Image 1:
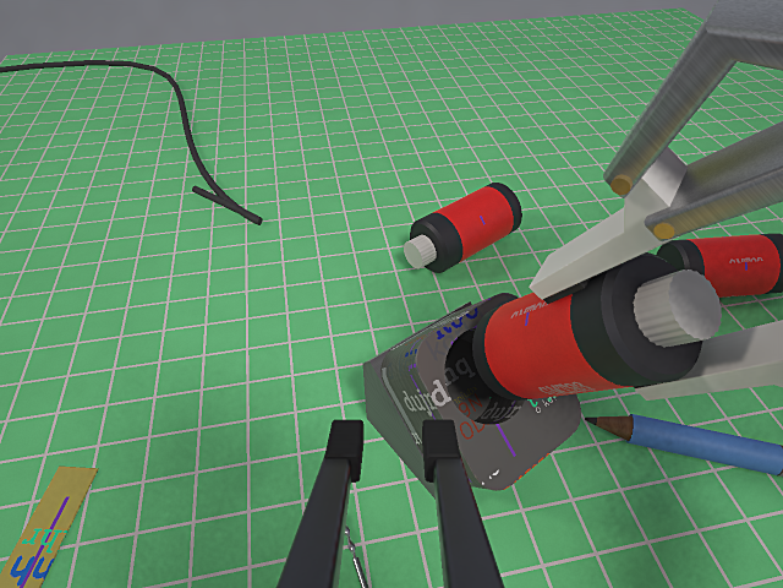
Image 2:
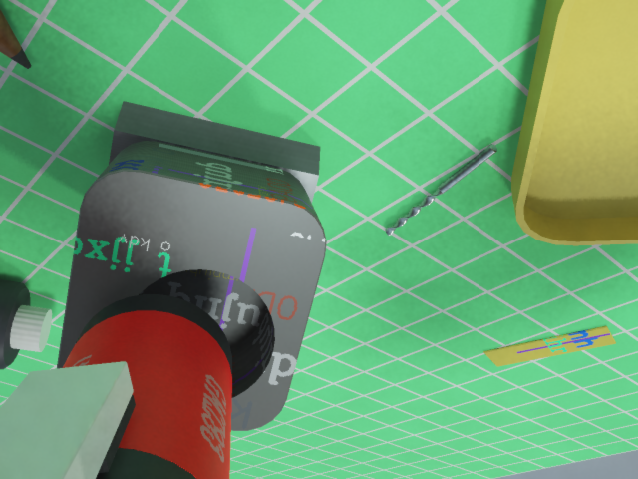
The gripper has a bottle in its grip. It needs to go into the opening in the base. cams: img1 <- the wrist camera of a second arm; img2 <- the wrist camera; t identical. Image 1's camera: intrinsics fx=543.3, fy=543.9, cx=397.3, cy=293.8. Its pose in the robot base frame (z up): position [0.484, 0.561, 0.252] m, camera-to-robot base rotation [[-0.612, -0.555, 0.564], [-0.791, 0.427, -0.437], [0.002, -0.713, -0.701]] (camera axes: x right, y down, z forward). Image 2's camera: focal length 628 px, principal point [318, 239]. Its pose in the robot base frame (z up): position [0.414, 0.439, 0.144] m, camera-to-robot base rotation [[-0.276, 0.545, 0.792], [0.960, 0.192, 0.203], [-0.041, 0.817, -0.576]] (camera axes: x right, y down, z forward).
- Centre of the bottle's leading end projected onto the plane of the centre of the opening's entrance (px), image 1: [500, 355]
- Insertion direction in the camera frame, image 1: [-0.37, 0.23, 0.90]
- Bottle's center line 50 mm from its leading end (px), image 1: [597, 329]
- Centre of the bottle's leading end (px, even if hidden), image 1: [511, 352]
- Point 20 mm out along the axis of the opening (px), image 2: [195, 379]

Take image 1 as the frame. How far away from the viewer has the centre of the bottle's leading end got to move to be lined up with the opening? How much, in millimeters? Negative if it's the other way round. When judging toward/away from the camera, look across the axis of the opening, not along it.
-8.4

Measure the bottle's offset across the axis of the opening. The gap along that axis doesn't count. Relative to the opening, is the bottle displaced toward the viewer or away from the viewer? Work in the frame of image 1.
Away from the viewer
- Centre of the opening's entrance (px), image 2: [199, 340]
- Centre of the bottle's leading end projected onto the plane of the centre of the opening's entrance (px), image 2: [158, 346]

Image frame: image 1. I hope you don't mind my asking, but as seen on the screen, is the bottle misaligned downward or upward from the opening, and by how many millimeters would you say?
Upward, 6.8 mm

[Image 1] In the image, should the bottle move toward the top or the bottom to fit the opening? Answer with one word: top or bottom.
bottom
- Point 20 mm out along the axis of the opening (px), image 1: [515, 369]

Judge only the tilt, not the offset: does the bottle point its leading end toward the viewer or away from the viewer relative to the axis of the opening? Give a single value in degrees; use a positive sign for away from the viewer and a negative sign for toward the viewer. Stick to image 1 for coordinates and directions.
-0.8
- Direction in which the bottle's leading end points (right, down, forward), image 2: [-0.12, -0.32, 0.94]
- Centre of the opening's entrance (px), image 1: [488, 374]

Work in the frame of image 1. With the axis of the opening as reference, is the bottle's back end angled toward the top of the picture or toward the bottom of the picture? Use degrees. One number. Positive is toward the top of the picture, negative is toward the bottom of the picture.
0.9
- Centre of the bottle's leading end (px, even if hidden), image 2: [155, 361]
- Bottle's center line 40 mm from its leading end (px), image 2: [128, 466]
